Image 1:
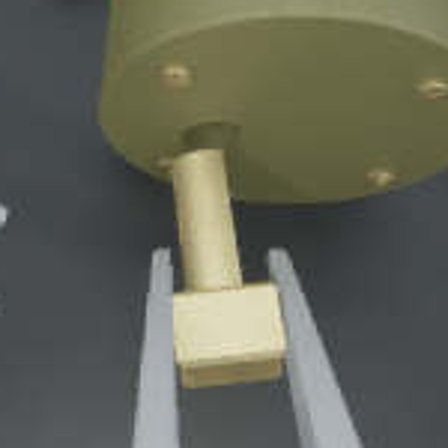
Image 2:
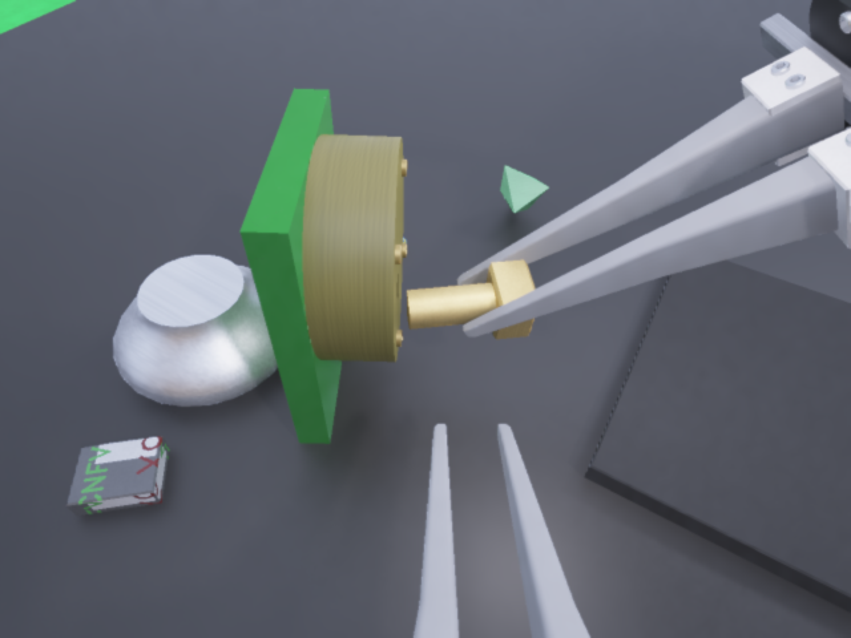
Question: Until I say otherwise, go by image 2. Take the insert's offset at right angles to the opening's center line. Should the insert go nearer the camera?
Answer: Yes
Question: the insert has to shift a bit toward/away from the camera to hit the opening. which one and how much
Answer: toward, 2.0 mm
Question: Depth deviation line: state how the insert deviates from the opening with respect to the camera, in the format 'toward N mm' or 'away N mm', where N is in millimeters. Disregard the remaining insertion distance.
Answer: away 2.0 mm
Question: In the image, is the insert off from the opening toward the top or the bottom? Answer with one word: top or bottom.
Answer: bottom
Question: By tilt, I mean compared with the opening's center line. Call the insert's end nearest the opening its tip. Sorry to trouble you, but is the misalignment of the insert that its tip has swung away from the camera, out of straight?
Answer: No
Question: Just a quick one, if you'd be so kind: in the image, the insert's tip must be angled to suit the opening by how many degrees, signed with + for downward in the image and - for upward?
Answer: -7°
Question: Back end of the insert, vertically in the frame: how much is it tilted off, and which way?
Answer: 7°, up
